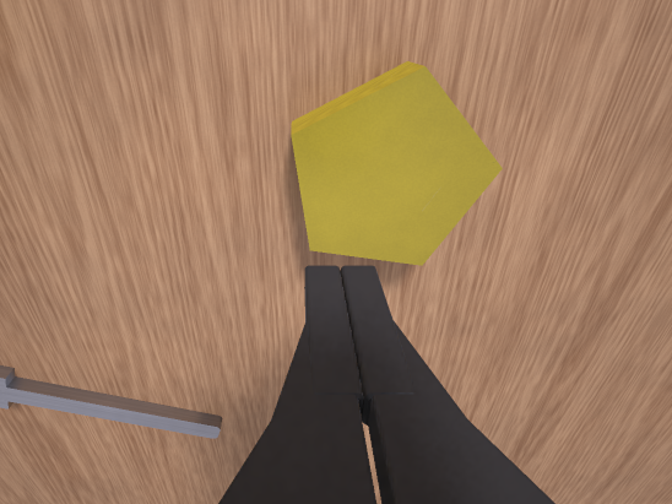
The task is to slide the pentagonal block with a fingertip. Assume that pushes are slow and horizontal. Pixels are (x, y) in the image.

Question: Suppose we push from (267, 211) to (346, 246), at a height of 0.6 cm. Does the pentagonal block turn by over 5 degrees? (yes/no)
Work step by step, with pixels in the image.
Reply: In the image, it goes mostly right.
The center of mass is at (383, 174). Projected to the push's height, it's at (380, 170).
The push's line passes below the center of mass.
Pushing right, below the center of mass, turns it counterclockwise.
Answer: yes
